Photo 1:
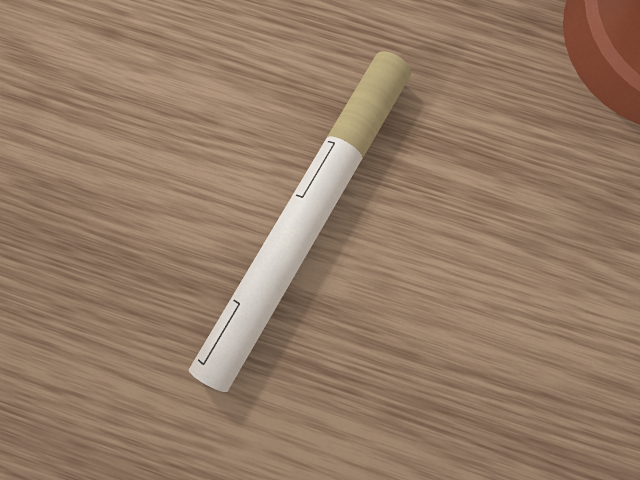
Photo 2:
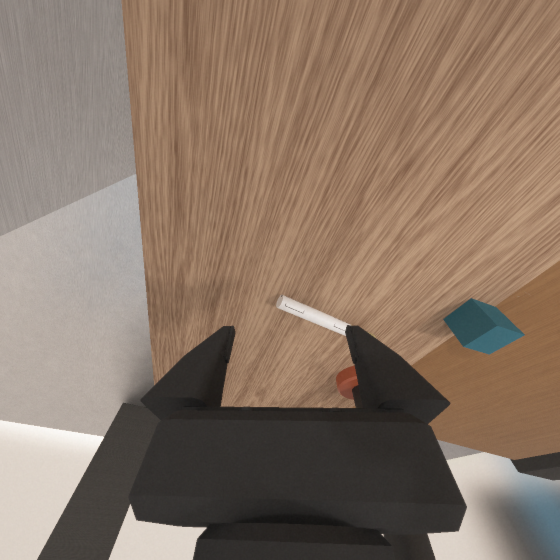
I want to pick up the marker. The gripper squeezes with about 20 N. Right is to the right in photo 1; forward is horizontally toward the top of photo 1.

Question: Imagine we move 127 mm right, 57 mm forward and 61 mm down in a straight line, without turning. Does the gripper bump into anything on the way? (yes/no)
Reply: no
